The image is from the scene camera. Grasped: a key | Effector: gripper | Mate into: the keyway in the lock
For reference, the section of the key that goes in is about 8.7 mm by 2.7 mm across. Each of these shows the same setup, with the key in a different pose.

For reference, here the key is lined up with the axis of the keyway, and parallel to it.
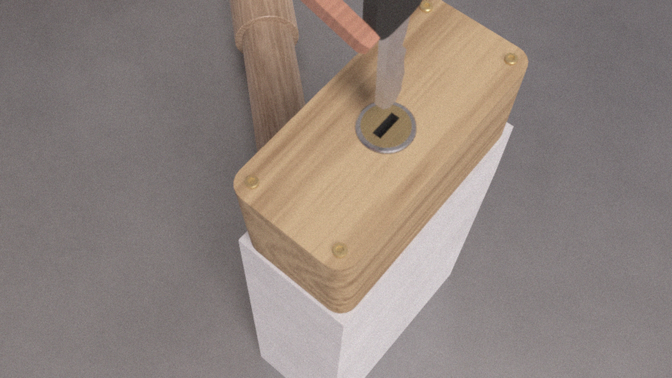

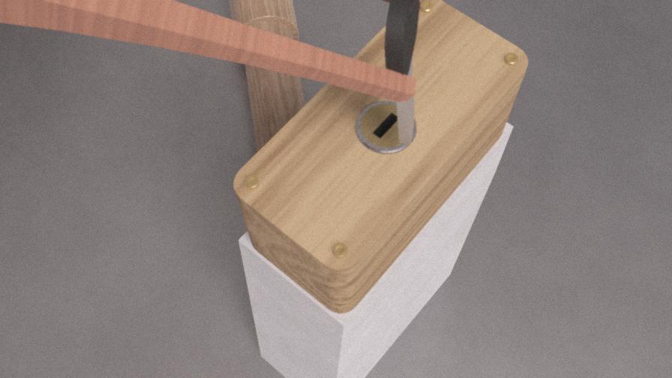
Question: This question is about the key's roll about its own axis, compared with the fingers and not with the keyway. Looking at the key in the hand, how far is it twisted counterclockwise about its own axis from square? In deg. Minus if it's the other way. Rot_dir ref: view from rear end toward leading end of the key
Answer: -7

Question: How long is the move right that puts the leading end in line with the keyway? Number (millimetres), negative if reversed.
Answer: -6.1

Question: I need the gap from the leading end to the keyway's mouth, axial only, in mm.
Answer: 10.2

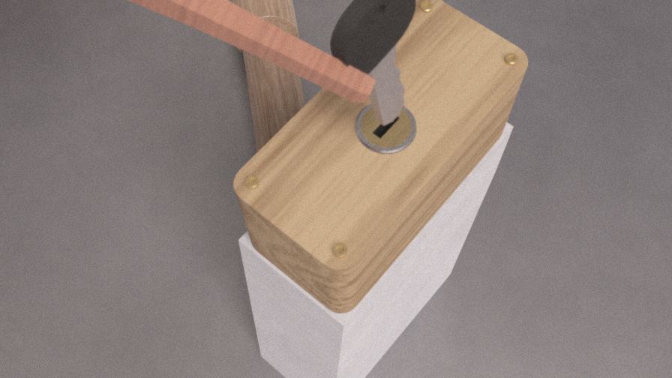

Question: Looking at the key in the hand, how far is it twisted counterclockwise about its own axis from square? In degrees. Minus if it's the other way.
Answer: -23

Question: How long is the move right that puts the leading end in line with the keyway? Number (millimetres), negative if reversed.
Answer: -1.3

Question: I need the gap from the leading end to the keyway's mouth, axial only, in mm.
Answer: 21.7

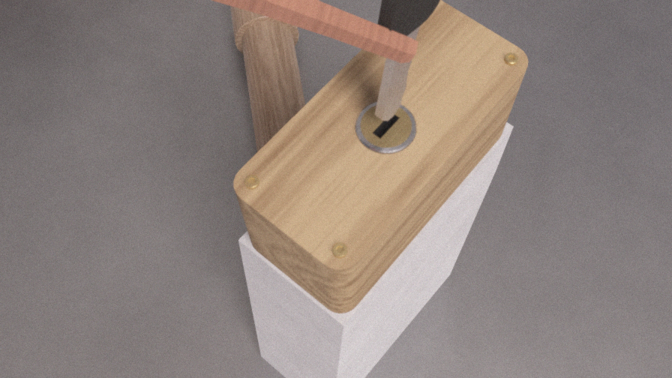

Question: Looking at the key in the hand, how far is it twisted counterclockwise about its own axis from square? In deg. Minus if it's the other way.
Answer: -32

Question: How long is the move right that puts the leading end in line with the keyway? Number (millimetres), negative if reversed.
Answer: 0.0

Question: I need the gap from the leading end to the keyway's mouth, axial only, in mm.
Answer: 5.3

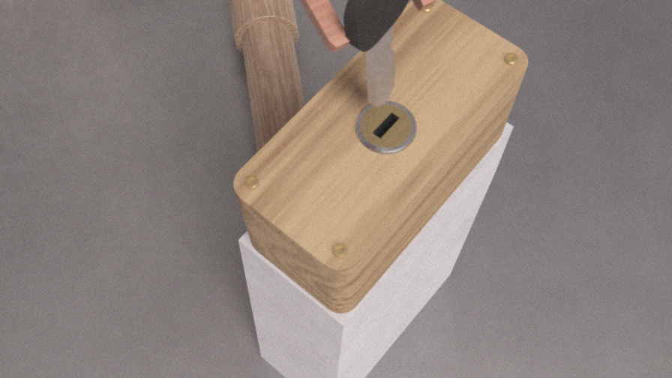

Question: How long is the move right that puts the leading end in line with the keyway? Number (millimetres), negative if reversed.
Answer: 1.7

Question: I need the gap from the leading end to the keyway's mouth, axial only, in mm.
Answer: 10.7

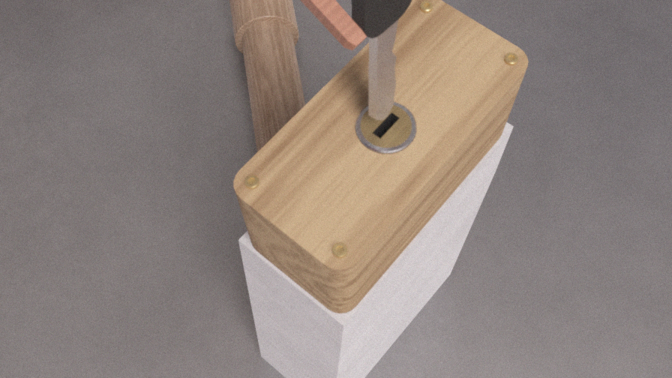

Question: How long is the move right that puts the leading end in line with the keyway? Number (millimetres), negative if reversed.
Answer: 1.4

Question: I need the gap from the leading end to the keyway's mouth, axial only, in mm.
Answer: 3.6

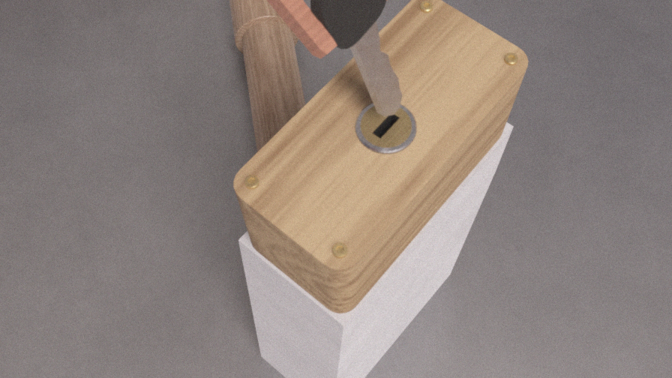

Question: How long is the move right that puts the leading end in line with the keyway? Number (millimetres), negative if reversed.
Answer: -1.5

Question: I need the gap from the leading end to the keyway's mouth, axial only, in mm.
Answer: 5.9
